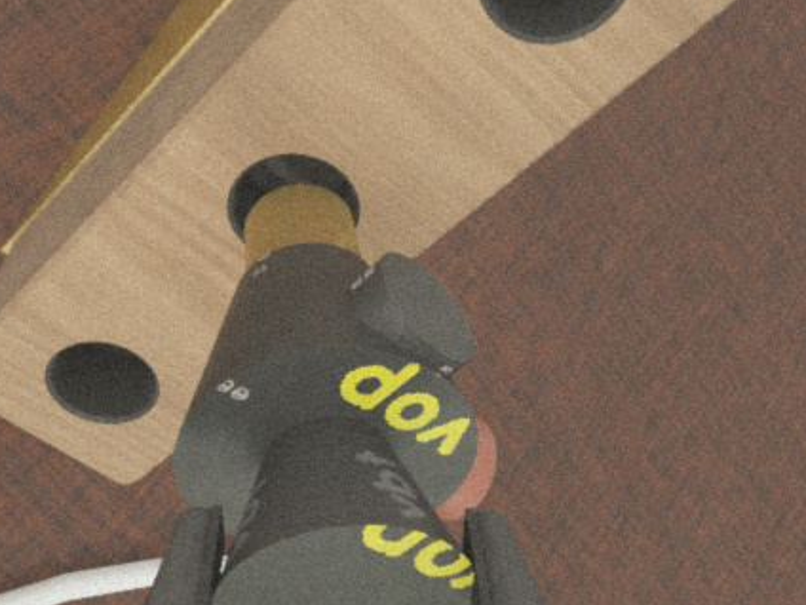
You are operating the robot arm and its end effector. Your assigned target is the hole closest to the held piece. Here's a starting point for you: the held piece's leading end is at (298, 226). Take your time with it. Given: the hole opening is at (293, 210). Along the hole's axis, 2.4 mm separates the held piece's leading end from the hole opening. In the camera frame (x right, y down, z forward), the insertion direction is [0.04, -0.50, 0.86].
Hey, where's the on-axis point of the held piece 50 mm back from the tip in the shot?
(325, 445)
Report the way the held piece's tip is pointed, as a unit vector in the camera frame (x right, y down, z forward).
[-0.07, -0.53, 0.85]
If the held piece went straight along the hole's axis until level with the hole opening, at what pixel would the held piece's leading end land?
(299, 218)
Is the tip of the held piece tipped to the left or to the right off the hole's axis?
left
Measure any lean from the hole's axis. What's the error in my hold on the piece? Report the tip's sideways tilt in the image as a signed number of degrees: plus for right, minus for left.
-6°
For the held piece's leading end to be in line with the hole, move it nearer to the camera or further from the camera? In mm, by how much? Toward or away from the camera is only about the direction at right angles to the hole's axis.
nearer, 1.9 mm
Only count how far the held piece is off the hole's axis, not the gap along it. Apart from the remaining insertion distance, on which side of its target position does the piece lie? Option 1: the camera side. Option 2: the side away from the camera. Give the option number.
2
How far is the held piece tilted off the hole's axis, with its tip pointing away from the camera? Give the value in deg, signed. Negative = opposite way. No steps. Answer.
-1
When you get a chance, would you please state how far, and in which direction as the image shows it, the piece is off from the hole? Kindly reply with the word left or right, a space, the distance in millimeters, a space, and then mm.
right 1.3 mm
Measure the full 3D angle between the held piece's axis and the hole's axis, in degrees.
7 degrees
